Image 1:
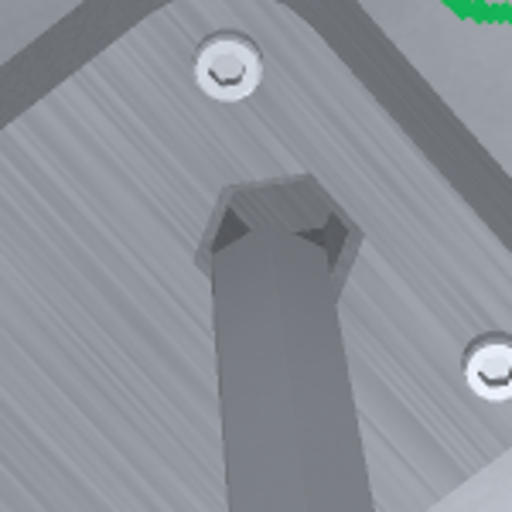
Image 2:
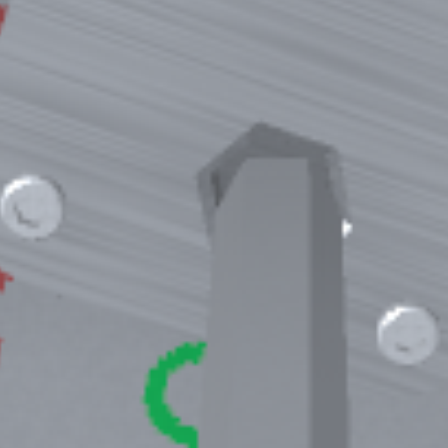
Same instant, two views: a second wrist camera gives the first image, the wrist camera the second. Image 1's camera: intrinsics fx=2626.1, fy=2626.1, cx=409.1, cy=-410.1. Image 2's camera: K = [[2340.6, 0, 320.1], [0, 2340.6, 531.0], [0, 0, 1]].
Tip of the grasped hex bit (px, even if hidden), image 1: [269, 280]
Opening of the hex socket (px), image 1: [278, 248]
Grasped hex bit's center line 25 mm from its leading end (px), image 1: [294, 475]
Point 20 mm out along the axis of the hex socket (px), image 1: [272, 415]
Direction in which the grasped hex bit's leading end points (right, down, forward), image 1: [-0.11, -0.15, 0.98]
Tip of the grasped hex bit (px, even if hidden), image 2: [278, 206]
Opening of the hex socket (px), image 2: [274, 201]
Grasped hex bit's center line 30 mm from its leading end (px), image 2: [273, 427]
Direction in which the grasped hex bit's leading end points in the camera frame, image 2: [-0.01, -0.52, 0.85]
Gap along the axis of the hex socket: 3.3 mm
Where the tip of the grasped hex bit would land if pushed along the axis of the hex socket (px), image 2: [277, 191]
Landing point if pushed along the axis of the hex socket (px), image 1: [270, 255]
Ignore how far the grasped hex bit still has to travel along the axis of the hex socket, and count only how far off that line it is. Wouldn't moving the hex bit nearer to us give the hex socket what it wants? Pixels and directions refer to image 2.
No
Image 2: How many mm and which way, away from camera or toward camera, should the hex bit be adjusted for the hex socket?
0.7 mm away from the camera.
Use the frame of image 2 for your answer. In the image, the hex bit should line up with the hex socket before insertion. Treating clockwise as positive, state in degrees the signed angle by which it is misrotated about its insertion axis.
-22°
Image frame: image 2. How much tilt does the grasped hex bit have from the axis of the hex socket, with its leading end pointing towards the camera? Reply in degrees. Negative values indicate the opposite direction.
6
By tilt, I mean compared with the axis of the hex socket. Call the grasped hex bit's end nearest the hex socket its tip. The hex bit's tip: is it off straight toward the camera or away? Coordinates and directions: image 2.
Toward, by 6°.
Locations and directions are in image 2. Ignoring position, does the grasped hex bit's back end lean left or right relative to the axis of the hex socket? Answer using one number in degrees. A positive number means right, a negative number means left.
-2
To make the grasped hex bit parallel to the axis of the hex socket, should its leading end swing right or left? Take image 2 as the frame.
Left
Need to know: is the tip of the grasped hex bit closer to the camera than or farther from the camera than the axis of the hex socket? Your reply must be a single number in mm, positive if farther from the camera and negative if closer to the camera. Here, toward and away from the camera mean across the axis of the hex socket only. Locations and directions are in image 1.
0.5
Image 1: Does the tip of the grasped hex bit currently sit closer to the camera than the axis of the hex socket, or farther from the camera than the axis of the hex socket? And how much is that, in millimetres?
Farther, 0.5 mm
